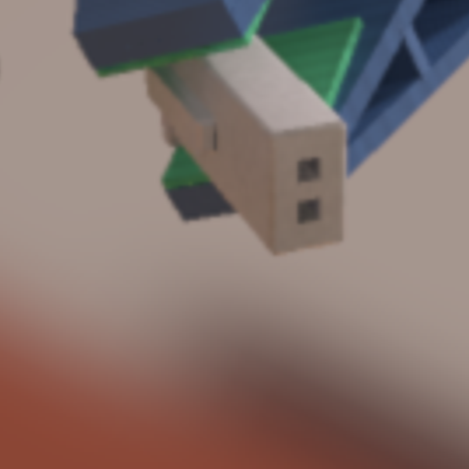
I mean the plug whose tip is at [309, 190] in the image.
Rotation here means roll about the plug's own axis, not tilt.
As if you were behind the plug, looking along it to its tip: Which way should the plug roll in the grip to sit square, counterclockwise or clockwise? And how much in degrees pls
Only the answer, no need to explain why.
clockwise, 25 deg
